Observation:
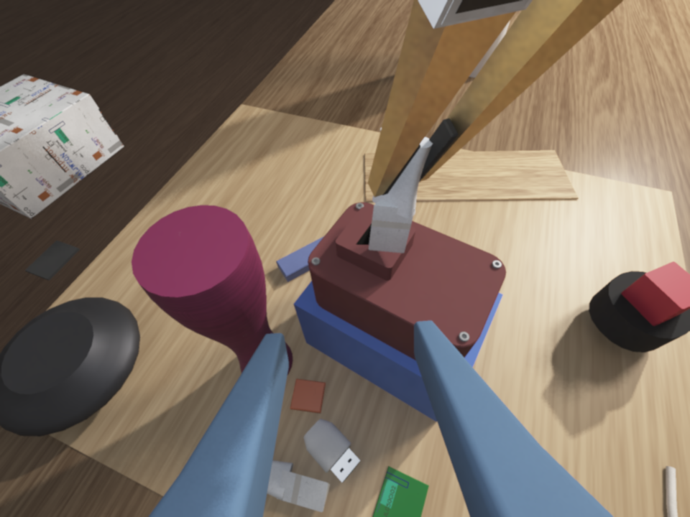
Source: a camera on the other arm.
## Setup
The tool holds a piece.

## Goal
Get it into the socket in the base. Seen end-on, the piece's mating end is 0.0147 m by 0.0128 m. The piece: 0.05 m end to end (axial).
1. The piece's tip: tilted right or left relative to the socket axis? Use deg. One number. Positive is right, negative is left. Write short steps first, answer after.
Tip at (386, 244)
30 mm back along its center line: (396, 187)
If it were straight, that would be at (391, 192)
The difference has a component of 4.4 px right
At about 2.86 px/mm, that's 4.4 / 2.86 = 1.5 mm
Its back end leans asin(1.5 / 30) = 3° that way, so its tip points left
So: -3
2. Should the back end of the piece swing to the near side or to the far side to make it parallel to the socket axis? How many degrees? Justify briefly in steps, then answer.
Tip at (386, 244)
30 mm back along its center line: (396, 187)
If it were straight, that would be at (391, 192)
The difference has a component of 5.8 px to the far side
At about 2.01 px/mm, that's 5.8 / 2.01 = 2.9 mm
Its back end leans asin(2.9 / 30) = 6° that way, so its tip points to the near side
So: 6° to the near side
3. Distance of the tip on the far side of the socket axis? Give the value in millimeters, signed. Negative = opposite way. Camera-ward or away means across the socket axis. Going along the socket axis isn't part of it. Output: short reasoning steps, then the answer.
Tip at (386, 244), socket at (375, 235)
Gap along the axis ≈ 5.0 mm
Pushed straight in, it lands at (385, 251)
Its miss has a component of 15.2 px to the near side
Scale that way ≈ 1.8 px/mm
Offset = 15.2 / 1.8 = 8.4 mm
So: -8.4
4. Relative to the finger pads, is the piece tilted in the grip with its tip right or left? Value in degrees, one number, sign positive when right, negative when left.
-3
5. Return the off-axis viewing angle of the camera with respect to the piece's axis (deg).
43
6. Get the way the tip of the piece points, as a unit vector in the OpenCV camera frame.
[-0.03, 0.64, 0.77]
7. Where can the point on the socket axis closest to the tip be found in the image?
(376, 228)
